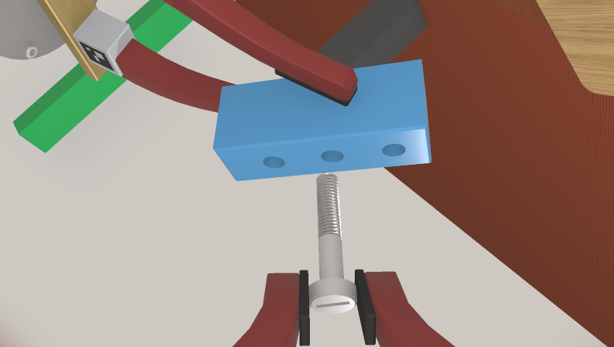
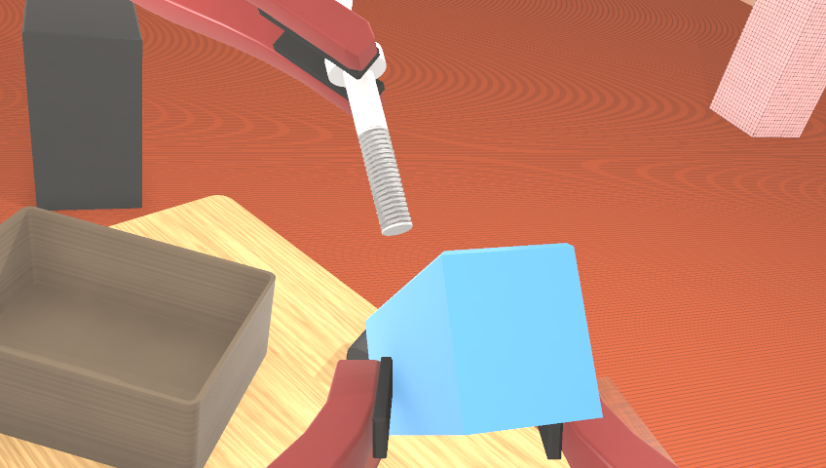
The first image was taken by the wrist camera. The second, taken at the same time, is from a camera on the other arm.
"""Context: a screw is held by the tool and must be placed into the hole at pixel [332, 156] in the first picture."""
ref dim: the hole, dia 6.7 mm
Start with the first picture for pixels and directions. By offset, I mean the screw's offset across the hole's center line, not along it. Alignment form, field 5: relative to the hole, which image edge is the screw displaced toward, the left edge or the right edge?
Left edge

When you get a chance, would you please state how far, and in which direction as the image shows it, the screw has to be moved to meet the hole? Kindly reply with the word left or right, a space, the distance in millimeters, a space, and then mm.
right 1 mm

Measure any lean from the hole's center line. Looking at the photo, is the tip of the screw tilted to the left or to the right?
To the left.

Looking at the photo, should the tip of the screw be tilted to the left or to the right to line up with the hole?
To the right.

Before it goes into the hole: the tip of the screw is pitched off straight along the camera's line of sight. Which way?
Away from the lens

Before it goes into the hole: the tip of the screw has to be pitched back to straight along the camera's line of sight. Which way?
Toward the lens

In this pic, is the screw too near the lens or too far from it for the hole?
Too near
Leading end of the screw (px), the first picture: [327, 178]
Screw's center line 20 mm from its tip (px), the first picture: [330, 242]
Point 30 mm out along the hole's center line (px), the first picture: [330, 251]
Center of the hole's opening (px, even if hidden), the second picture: [443, 290]
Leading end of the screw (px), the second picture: [397, 230]
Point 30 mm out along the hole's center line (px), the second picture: [423, 133]
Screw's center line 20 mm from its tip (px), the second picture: [372, 131]
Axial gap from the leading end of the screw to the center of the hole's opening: 12 mm
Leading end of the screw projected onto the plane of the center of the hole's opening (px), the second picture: [404, 293]
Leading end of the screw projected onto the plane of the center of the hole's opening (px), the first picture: [328, 143]

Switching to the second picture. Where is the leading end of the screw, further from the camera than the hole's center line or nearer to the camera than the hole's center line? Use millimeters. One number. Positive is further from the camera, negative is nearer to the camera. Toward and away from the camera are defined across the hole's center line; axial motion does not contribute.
-2

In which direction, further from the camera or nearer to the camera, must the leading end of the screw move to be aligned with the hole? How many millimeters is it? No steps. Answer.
2 mm further

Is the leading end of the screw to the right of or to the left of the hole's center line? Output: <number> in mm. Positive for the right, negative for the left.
-7

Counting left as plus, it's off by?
7 mm

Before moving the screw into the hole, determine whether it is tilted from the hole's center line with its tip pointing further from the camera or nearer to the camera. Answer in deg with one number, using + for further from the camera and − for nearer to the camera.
-3
